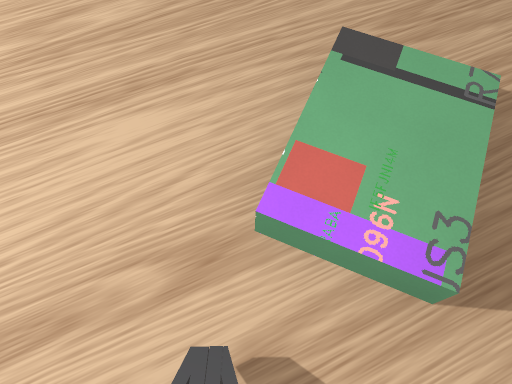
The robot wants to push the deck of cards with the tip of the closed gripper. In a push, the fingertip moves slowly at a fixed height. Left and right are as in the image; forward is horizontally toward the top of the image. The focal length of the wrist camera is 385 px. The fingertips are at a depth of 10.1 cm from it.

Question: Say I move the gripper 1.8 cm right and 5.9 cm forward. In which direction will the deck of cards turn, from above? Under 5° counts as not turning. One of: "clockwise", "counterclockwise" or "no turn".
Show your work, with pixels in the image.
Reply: The push goes from (209, 353) to (273, 160).
In the image, it goes mostly up.
The center of mass is at (382, 150).
The push's line passes left of the center of mass.
Pushing up, left of the center of mass, turns it clockwise.
Answer: clockwise
